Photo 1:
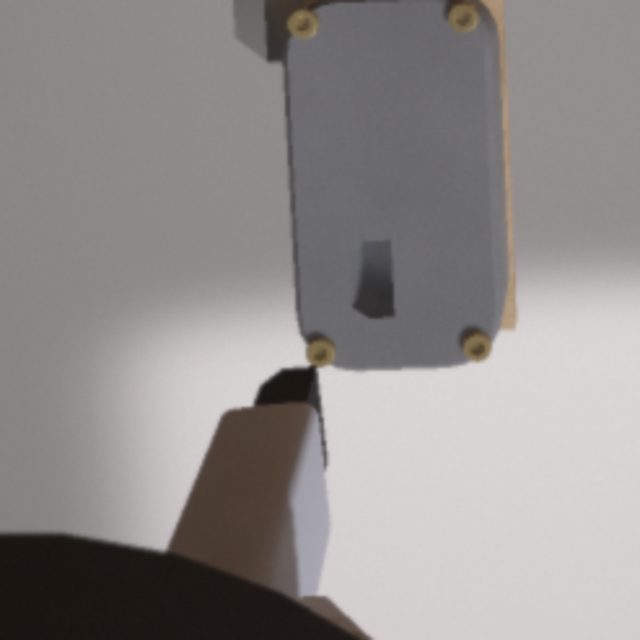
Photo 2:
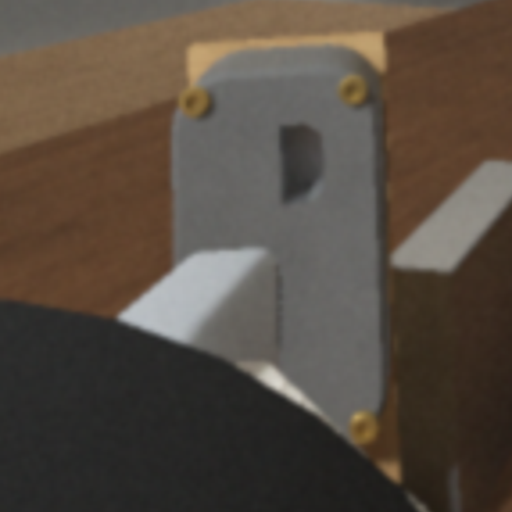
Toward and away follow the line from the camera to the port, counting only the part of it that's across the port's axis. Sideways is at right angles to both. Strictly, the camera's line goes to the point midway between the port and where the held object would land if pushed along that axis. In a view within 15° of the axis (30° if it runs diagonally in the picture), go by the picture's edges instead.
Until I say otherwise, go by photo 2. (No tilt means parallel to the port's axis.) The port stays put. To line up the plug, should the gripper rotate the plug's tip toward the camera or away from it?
Rotate the tip 7.7° toward the camera.
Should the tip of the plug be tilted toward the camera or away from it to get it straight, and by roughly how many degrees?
Toward the camera, 7.7°
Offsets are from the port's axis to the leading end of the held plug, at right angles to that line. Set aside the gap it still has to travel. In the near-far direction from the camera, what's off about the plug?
It's too far from the camera.
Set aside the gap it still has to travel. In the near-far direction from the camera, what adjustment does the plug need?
Move it nearer the camera.
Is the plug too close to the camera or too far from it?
Too far
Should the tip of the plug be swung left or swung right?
It should be swung left.
